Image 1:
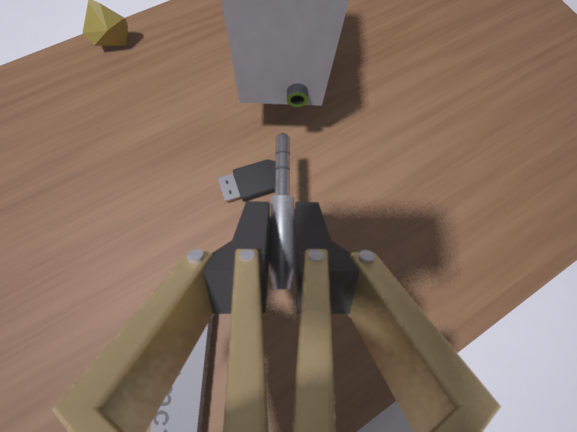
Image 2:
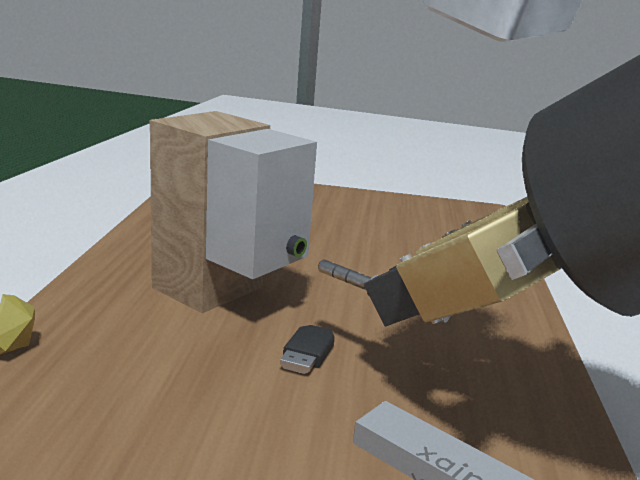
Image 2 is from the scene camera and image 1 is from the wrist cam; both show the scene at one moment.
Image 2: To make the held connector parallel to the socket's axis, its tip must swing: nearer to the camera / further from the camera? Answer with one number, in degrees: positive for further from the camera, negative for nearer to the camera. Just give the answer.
0.0
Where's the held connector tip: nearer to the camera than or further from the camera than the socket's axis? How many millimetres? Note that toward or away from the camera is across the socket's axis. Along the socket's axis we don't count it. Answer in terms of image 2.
5.2 mm nearer
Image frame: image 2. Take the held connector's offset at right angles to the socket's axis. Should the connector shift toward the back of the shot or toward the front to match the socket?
Toward the back
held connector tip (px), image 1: (282, 135)
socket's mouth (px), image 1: (297, 100)
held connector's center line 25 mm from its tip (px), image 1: (282, 187)
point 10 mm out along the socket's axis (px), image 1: (297, 118)
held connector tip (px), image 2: (320, 265)
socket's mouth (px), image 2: (300, 247)
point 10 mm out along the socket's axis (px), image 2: (316, 253)
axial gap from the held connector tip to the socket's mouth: 18.2 mm
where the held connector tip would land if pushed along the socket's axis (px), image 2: (291, 253)
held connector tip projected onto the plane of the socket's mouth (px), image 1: (283, 101)
